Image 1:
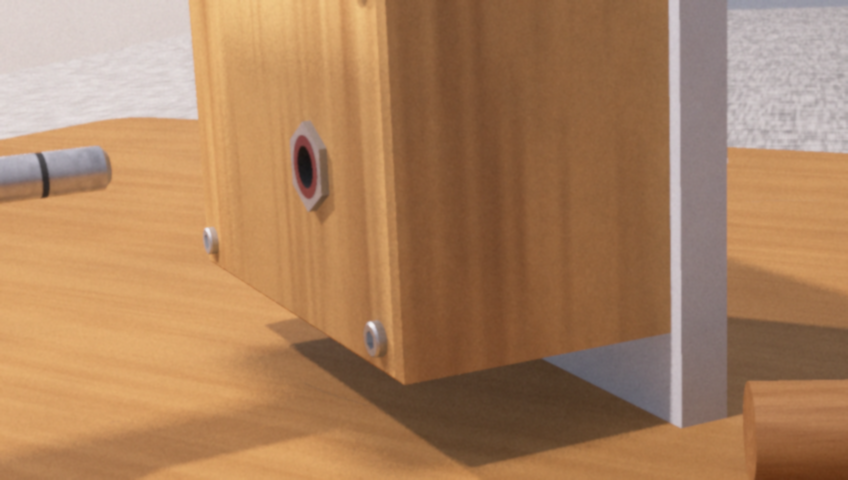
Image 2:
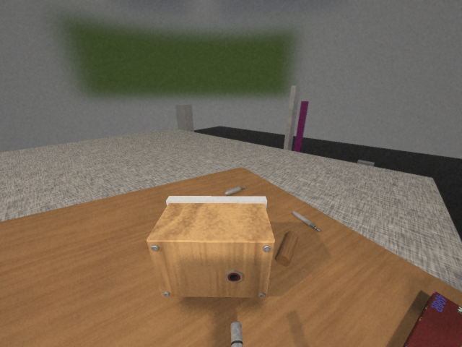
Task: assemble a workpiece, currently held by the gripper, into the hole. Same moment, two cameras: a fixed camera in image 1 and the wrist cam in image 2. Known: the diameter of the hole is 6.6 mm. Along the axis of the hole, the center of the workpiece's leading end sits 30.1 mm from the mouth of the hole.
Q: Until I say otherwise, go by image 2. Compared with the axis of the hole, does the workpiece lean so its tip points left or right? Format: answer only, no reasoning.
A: left
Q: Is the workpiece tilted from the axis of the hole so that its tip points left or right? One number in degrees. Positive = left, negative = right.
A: 3
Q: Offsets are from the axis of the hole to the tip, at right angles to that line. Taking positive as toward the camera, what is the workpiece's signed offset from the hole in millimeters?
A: +3.6 mm
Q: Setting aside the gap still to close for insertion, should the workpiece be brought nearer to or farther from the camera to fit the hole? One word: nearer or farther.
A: farther
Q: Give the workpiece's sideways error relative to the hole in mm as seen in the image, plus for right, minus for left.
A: +1.1 mm
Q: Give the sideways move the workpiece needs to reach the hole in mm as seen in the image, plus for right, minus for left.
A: -1.1 mm
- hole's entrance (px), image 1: [305, 167]
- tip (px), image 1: [107, 167]
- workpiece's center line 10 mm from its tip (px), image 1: [36, 176]
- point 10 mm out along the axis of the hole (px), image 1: [242, 174]
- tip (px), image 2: [236, 323]
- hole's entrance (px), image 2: [234, 277]
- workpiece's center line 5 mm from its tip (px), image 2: [236, 333]
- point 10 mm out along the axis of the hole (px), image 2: [234, 291]
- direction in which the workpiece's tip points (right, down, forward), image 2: [-0.03, -0.41, 0.91]
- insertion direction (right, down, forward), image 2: [0.01, -0.41, 0.91]
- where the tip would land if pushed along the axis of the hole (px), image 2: [235, 274]
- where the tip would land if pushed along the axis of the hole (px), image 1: [306, 144]
